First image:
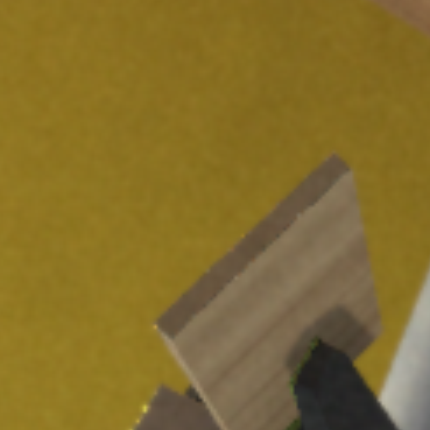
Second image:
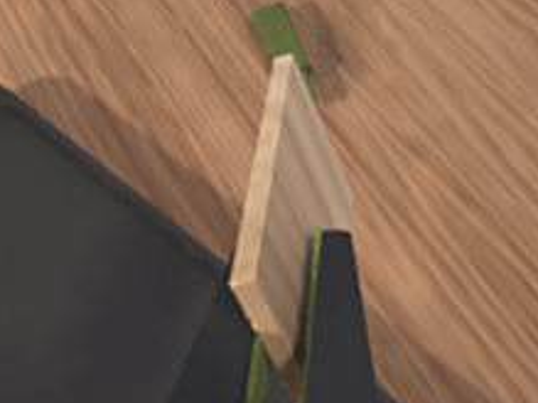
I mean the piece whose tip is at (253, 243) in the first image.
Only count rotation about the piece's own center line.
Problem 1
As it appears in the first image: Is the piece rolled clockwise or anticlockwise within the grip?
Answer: clockwise
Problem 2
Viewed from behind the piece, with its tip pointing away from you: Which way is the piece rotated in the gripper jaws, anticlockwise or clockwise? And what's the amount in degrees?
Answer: anticlockwise, 16 degrees
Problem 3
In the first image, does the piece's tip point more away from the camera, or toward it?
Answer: toward
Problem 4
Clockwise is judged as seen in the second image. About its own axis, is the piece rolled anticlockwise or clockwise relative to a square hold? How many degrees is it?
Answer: anticlockwise, 16 degrees
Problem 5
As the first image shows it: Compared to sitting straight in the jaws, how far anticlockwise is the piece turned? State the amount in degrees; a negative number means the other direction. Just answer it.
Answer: -16
